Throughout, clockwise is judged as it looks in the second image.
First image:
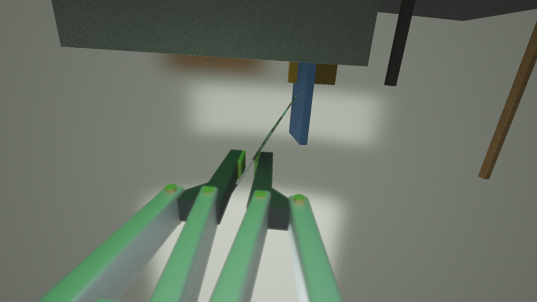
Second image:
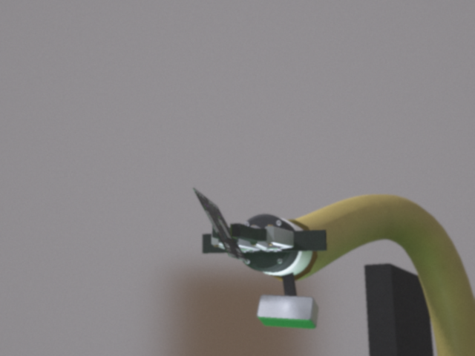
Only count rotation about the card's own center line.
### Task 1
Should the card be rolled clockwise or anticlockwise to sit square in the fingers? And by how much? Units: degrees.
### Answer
28° clockwise
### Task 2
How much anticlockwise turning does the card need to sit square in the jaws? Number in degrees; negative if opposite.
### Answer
-28
